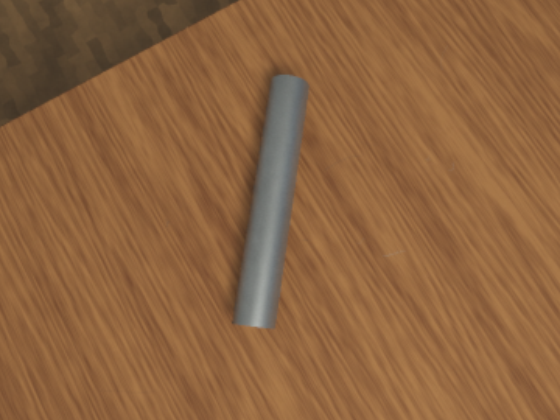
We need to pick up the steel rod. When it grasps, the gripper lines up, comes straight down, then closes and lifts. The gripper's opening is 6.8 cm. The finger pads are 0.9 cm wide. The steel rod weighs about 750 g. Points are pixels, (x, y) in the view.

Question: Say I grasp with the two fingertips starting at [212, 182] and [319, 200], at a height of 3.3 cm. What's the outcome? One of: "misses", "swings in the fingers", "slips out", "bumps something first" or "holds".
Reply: misses
